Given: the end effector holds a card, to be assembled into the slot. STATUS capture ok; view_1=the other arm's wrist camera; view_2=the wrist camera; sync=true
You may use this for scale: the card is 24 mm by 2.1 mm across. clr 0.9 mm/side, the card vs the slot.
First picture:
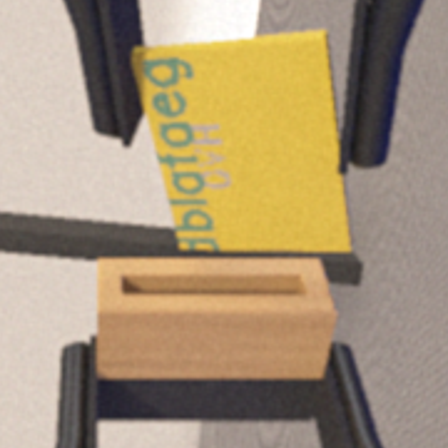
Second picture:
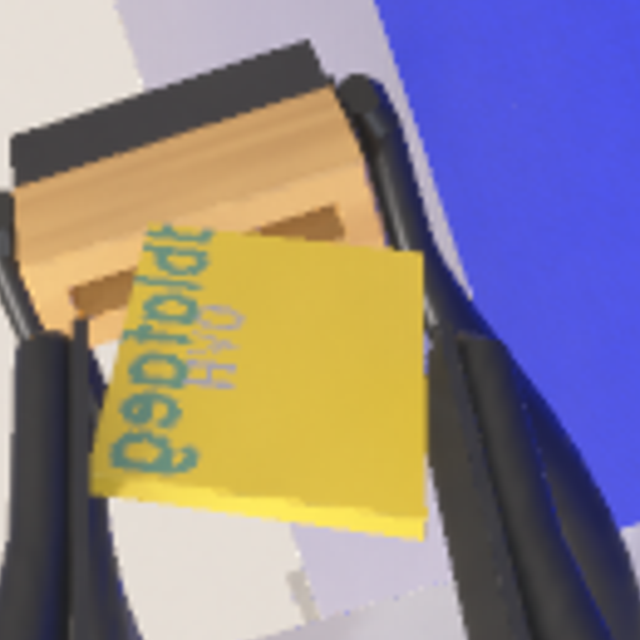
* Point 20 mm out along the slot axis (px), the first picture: [225, 169]
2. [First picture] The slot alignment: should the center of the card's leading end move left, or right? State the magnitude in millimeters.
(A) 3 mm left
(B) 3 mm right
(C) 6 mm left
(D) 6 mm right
C
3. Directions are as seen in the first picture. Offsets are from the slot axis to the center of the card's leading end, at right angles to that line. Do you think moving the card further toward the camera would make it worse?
No
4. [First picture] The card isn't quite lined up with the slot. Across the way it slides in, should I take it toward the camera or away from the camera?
toward
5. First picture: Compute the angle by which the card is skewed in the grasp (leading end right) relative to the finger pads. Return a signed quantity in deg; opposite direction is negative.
11
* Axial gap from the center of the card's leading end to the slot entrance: 5 mm
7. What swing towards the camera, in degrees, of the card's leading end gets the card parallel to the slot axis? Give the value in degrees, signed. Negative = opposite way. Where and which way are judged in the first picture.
-1
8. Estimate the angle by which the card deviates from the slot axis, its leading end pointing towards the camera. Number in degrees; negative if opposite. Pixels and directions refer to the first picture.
1
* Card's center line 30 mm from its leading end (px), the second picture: [255, 487]
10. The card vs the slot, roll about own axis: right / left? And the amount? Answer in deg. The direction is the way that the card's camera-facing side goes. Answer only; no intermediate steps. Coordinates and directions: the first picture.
Left, 19 degrees
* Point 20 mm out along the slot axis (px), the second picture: [245, 408]
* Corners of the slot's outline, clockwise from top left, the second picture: [68, 289], [336, 203], [347, 237], [81, 321]
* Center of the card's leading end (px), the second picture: [282, 246]
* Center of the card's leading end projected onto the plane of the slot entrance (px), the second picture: [273, 217]
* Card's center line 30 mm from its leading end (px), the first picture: [227, 56]
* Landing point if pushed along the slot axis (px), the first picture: [260, 270]
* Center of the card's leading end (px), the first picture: [263, 246]
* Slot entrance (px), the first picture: [213, 283]
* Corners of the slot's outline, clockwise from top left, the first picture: [122, 274], [301, 274], [306, 293], [122, 293]
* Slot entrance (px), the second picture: [207, 263]
